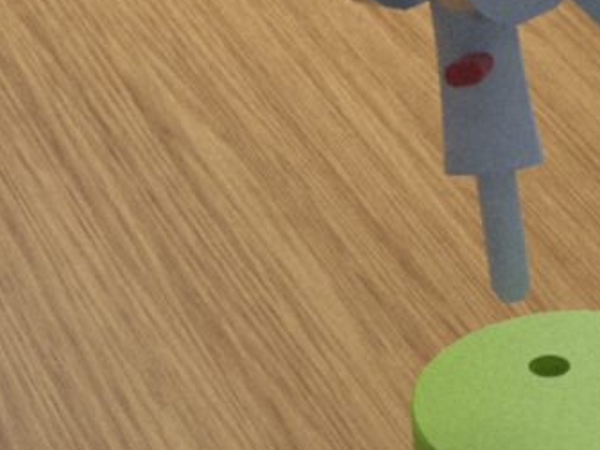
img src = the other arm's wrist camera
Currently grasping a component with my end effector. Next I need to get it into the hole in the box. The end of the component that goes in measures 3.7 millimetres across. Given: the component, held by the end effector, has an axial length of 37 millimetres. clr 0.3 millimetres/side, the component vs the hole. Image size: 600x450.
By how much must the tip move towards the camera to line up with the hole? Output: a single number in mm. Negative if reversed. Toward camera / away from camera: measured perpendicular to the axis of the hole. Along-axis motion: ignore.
-3.9
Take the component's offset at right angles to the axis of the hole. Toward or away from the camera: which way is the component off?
Toward the camera
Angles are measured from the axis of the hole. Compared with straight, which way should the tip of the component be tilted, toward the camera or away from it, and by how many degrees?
Away from the camera, 14°
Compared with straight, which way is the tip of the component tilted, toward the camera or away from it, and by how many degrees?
Toward the camera, 14°
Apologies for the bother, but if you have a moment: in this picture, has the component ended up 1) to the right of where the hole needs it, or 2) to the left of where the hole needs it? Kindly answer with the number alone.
2
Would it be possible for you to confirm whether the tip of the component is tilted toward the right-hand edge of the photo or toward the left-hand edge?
It is tilted toward the right-hand edge.
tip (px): (512, 299)
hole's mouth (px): (549, 366)
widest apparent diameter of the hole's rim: 42 px
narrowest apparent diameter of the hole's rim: 23 px
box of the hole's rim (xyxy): [528, 355, 570, 377]
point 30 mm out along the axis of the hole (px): (545, 71)
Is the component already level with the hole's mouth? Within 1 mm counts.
no
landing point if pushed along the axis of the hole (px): (515, 388)
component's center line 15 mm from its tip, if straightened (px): (507, 146)
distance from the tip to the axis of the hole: 5.1 mm
